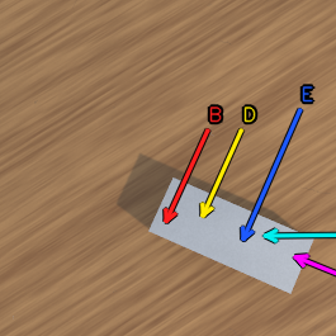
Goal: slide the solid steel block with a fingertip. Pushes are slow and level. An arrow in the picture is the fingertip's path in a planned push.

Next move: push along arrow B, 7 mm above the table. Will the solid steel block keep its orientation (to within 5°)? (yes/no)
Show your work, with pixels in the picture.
The push goes from (207, 130) to (166, 221).
In the picture, it goes mostly down.
The center of mass is at (231, 236).
The push's line passes left of the center of mass.
Pushing down, left of the center of mass, turns it counterclockwise.
Answer: no
